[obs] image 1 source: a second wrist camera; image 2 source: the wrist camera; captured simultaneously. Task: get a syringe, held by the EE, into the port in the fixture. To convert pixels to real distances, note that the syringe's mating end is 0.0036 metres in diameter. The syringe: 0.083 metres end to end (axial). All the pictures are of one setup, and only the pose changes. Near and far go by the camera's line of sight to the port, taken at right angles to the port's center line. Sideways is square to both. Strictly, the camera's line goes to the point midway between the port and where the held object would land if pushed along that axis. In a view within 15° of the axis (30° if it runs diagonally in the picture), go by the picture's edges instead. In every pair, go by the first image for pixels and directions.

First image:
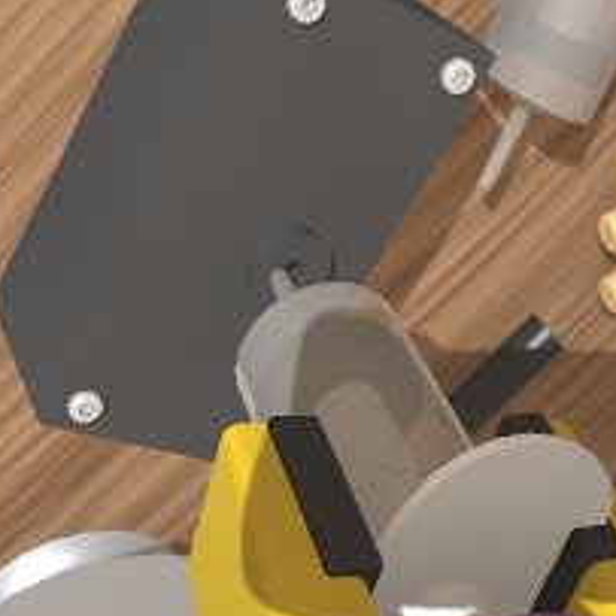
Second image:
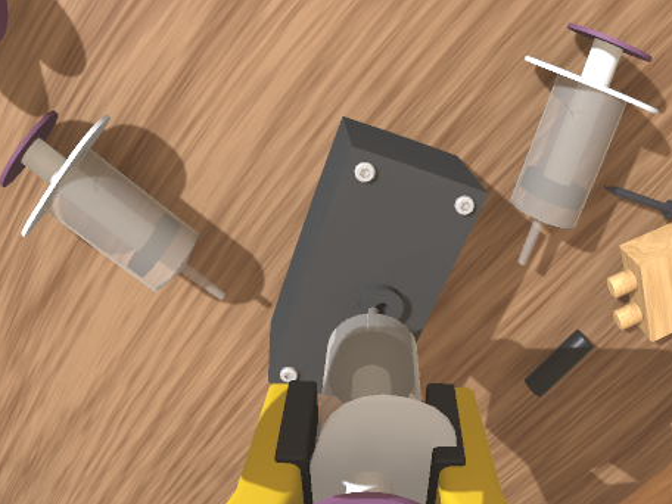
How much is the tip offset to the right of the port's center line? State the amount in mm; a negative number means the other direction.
-2.2
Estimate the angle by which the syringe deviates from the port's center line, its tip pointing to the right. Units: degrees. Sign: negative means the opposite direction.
+5
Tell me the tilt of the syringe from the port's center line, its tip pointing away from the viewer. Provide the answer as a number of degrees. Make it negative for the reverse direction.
+5
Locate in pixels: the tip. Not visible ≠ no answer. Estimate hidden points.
(278, 278)

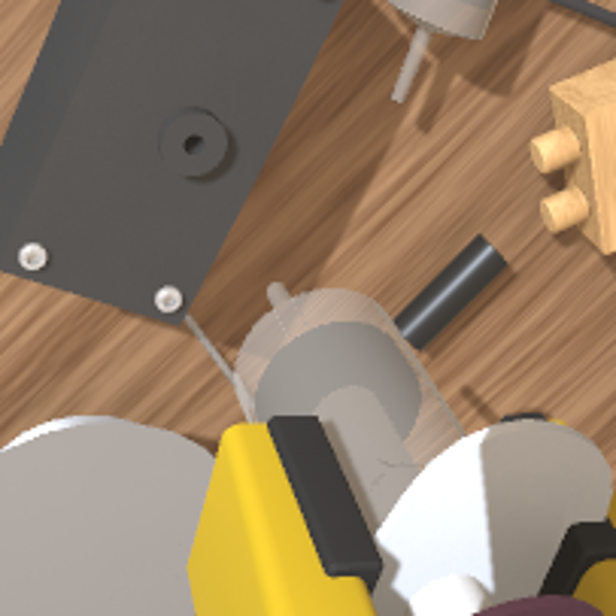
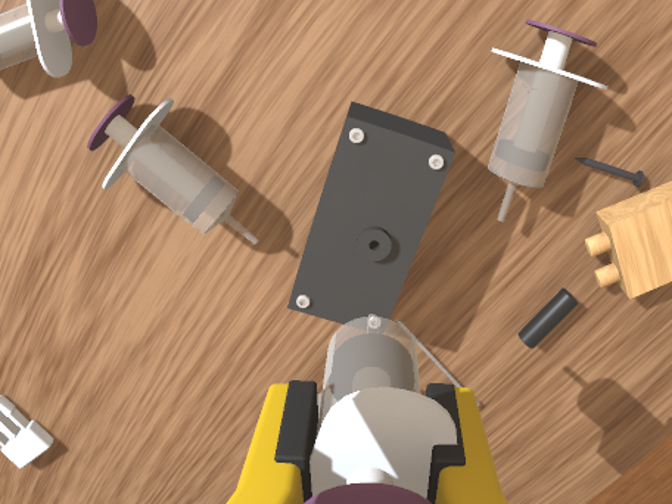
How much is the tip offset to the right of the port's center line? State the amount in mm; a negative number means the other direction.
-0.7
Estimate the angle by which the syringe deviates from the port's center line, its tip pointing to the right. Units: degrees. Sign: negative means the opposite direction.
0
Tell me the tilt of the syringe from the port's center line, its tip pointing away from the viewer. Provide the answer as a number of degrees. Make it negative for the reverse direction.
0
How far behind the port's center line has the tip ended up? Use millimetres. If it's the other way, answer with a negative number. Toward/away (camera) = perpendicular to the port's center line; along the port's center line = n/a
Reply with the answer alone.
+1.0
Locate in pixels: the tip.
(275, 290)

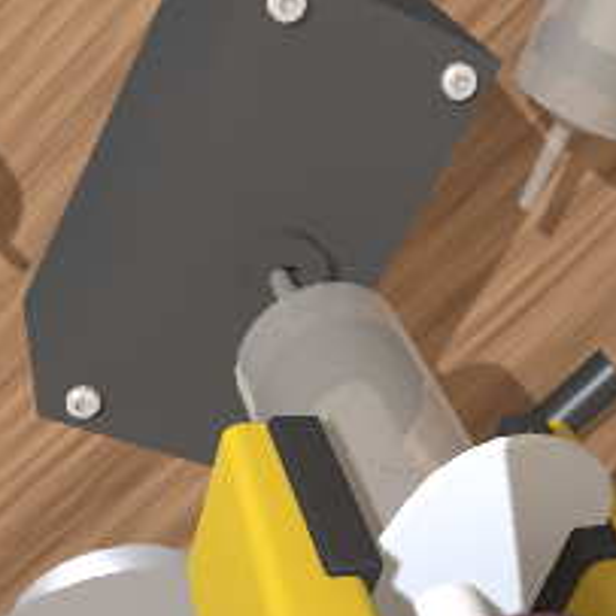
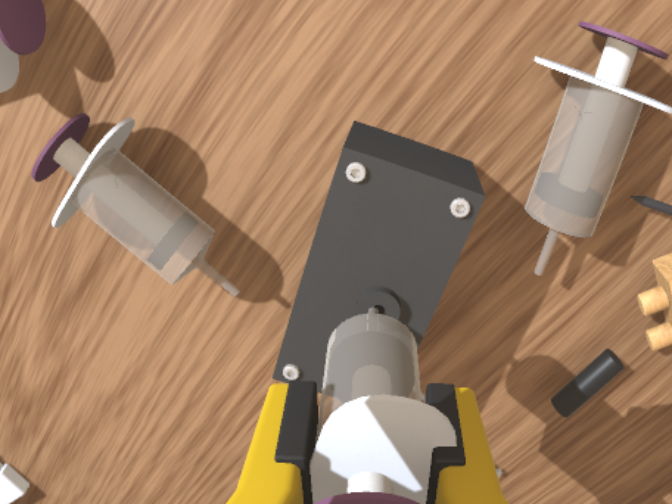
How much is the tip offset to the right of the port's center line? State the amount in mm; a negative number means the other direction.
-1.4
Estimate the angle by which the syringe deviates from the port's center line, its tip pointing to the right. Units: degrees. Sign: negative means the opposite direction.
-1
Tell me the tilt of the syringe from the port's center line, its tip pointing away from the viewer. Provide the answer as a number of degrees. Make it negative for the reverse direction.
-3
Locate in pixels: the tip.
(278, 278)

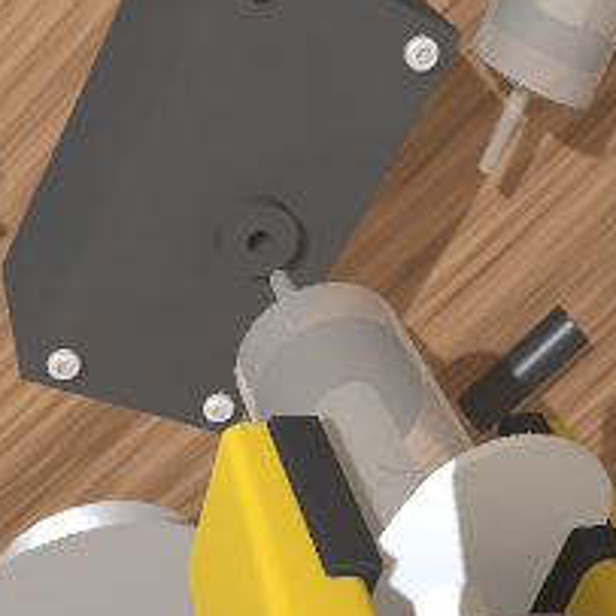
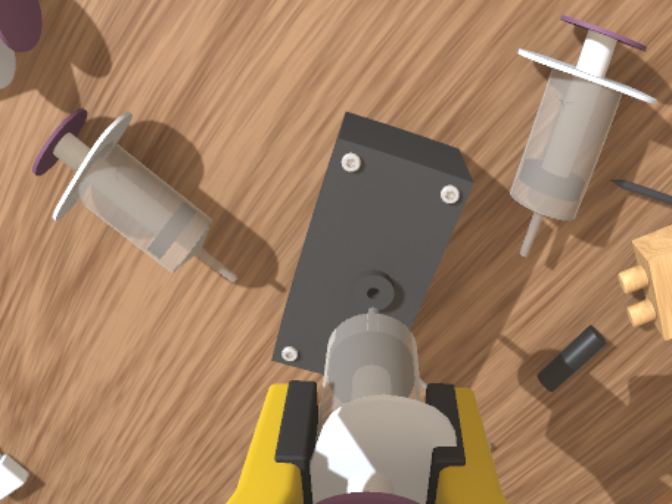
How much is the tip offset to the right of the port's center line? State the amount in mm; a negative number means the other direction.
0.0
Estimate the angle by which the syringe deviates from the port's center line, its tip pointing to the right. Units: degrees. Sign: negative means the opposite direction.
0
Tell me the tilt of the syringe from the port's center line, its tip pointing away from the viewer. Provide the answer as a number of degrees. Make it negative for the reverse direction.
0
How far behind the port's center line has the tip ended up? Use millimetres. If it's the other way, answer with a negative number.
0.0
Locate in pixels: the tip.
(278, 278)

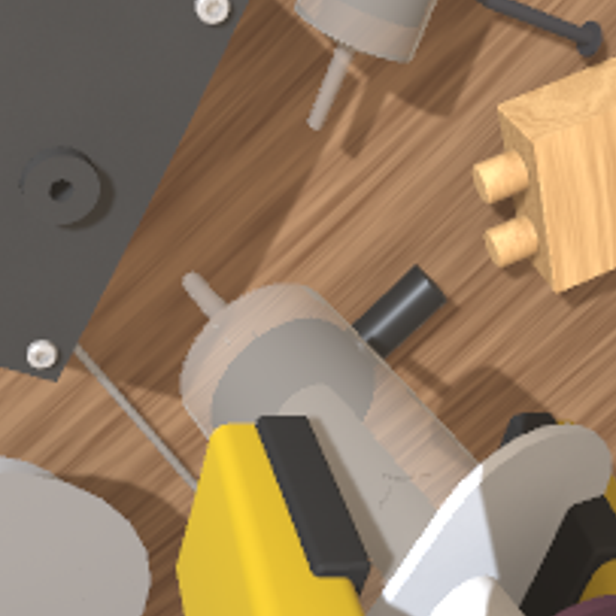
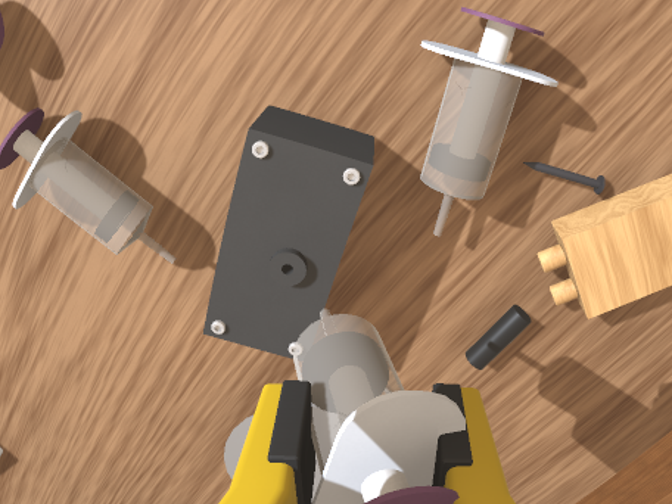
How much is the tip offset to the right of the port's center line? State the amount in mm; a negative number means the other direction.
+14.3
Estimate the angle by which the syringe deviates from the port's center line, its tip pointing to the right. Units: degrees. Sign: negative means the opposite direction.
-13
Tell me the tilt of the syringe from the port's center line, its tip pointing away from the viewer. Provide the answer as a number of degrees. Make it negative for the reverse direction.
-7
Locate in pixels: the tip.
(191, 280)
